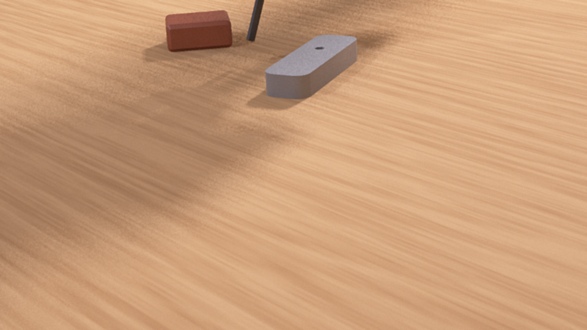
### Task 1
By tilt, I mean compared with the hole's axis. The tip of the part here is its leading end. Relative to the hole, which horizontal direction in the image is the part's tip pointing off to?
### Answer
Left

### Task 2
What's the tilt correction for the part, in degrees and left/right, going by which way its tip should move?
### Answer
17° right

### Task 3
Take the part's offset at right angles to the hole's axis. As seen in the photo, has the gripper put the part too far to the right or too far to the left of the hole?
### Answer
It has put it too far to the left.

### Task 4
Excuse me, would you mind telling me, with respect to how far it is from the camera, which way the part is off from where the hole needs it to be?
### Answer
Too far from the camera

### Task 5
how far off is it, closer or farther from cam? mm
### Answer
farther, 21 mm
